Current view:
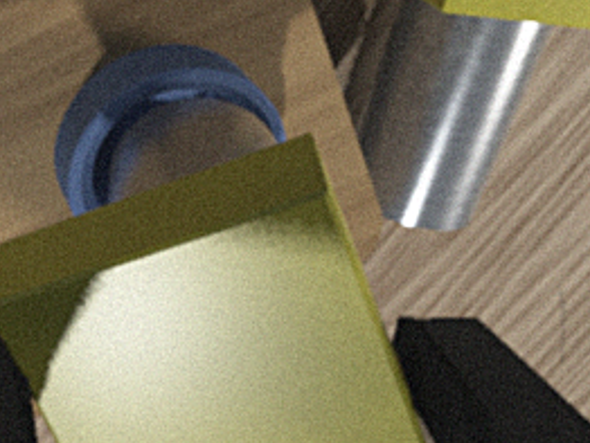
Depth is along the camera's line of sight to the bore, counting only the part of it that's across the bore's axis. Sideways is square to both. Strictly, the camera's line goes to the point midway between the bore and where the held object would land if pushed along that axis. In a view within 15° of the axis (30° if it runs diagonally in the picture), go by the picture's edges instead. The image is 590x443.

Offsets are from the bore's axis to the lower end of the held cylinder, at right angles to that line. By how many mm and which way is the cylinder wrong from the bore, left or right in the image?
1.5 mm right
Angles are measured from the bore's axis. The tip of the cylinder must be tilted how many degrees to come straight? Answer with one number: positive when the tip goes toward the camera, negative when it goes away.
+12°
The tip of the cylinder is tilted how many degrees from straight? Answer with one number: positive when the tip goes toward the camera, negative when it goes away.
-12°
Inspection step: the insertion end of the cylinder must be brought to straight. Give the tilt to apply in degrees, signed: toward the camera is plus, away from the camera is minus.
12°
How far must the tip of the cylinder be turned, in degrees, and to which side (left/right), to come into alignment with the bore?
12 degrees, left
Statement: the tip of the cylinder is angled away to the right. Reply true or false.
true
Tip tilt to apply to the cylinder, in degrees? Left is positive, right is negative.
+12°
